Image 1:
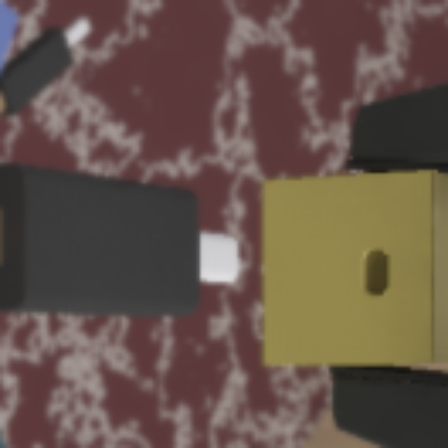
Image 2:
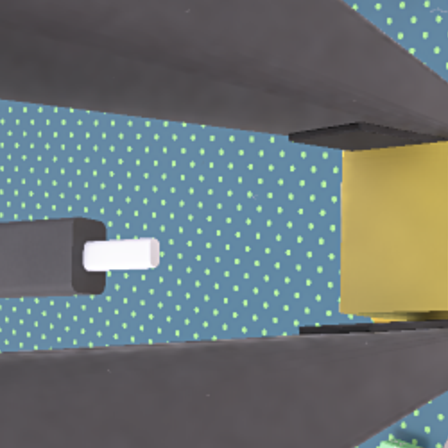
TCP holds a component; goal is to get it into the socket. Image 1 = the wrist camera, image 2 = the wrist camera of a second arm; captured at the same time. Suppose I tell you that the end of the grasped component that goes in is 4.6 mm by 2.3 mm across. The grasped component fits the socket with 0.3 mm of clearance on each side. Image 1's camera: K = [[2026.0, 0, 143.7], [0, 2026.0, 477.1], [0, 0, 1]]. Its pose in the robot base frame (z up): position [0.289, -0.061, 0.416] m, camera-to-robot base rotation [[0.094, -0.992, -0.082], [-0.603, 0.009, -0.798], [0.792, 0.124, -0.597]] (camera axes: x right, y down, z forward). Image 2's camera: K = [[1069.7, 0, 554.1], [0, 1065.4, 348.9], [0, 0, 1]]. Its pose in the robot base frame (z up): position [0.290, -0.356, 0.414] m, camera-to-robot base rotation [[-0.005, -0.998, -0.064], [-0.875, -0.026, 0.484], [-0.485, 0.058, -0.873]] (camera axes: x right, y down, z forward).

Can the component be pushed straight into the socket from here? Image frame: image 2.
Yes. It's lined up and straight, so push it straight in.
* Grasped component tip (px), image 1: (228, 258)
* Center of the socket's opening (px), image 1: (375, 272)
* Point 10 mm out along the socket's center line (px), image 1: (339, 268)
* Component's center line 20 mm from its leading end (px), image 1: (127, 249)
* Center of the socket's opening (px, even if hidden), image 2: (367, 241)
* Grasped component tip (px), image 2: (154, 252)
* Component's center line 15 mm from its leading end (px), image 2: (77, 256)
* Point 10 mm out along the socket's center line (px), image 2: (306, 244)
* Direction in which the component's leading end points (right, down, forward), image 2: [0.93, -0.01, -0.36]
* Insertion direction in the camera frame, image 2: [0.93, -0.01, -0.36]
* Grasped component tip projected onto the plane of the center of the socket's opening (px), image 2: (367, 241)
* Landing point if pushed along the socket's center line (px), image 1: (375, 272)
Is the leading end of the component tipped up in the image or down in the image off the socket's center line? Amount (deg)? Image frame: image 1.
0°
